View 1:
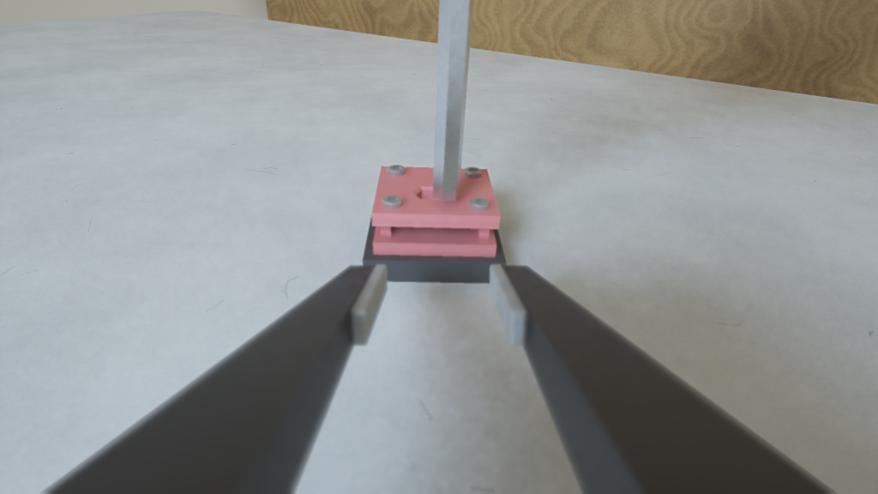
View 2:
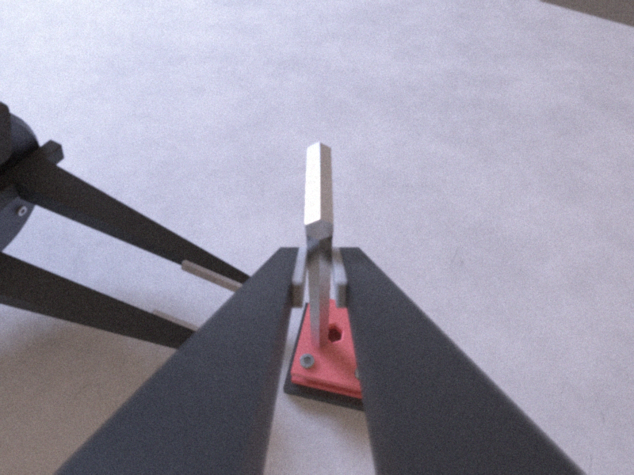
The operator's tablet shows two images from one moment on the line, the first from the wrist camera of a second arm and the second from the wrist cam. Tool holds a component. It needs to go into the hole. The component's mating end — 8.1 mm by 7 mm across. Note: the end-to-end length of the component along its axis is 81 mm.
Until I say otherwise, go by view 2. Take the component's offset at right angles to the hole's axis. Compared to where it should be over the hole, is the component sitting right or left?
left

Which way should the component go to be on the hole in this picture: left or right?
right

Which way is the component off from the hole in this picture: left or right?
left

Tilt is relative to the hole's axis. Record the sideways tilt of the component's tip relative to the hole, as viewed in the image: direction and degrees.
Right, 3°

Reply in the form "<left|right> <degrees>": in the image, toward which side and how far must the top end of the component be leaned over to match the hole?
right 3

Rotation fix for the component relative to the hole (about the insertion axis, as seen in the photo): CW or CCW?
CW

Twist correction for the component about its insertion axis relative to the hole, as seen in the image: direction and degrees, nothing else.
clockwise 12°

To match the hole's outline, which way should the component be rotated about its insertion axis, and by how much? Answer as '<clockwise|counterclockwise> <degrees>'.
clockwise 12

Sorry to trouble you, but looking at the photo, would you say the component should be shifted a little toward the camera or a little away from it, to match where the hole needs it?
away
